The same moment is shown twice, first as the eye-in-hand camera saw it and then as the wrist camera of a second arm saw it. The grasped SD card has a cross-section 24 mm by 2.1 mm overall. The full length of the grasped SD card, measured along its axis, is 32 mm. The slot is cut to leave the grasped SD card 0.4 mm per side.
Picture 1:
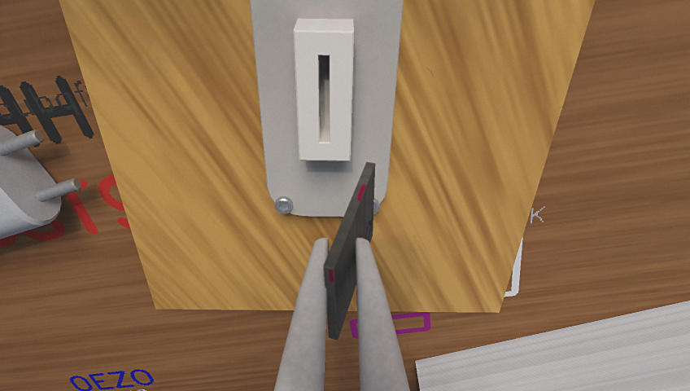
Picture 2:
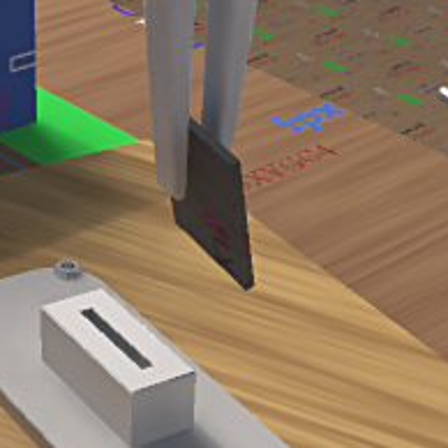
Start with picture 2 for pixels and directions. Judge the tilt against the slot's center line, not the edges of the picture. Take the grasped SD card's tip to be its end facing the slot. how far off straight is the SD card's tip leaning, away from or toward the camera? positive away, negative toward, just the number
+16°
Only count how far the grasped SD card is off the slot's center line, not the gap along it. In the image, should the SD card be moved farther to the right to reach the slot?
No
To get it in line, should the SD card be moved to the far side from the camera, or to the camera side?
To the far side from the camera, 6.7 mm.
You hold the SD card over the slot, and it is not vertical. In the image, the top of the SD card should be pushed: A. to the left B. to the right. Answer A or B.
B
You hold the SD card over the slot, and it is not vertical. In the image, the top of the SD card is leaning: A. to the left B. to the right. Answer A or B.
A
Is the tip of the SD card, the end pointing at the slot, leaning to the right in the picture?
Yes
